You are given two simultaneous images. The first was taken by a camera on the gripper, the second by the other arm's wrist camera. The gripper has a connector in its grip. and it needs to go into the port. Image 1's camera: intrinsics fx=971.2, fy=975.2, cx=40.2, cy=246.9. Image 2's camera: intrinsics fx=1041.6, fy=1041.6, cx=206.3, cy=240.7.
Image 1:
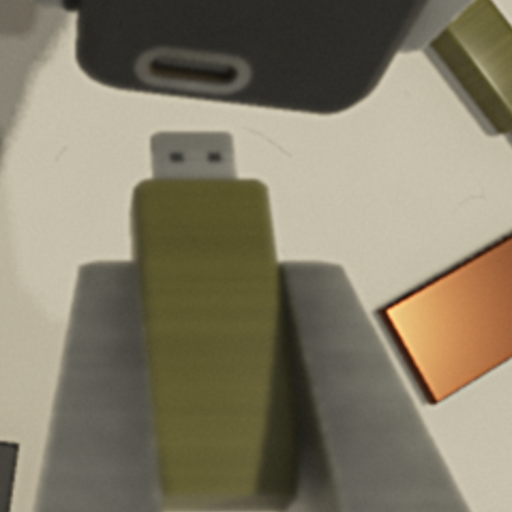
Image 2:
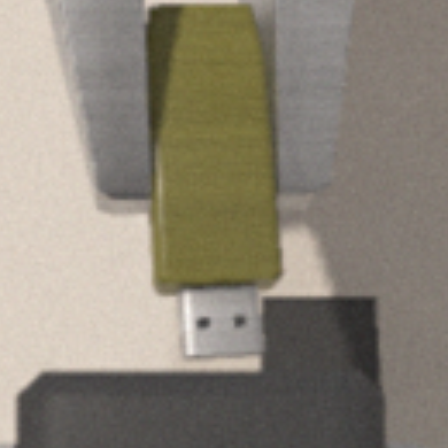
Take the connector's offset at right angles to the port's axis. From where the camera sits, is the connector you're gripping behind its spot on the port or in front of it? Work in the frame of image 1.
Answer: Behind
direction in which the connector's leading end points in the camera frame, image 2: [0.07, 0.97, -0.22]
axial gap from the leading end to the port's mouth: 1.8 mm
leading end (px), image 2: (222, 357)
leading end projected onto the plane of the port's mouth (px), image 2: (222, 375)
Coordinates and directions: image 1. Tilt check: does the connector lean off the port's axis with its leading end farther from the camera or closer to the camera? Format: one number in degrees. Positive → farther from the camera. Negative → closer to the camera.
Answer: -5.3
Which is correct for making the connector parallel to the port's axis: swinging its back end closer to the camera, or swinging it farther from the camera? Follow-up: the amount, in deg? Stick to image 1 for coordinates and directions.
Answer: closer, 5.3 degrees
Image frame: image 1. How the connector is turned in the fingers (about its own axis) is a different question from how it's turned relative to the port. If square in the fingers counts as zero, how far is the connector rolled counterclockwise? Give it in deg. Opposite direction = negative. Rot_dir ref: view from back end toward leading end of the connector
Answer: 0.0
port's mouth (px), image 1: (193, 71)
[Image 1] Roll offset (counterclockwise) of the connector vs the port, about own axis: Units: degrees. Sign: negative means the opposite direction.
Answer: 6.3
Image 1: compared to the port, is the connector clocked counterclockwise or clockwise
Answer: counterclockwise
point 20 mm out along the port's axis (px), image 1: (199, 248)
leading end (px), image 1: (191, 136)
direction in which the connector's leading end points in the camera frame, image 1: [0.00, -0.88, 0.48]
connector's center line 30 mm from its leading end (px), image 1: (217, 429)
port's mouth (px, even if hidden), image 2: (241, 374)
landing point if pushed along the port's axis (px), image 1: (190, 122)
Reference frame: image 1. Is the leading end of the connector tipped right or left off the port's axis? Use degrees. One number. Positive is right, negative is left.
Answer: -2.6
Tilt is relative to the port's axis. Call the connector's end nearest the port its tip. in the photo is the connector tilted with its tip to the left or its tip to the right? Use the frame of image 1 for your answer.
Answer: left
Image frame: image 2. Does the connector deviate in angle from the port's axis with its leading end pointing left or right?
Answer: right
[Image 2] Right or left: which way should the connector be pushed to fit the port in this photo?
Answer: It should be pushed to the right.
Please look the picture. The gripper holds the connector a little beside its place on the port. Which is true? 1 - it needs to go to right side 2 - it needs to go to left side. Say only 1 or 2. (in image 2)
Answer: 1
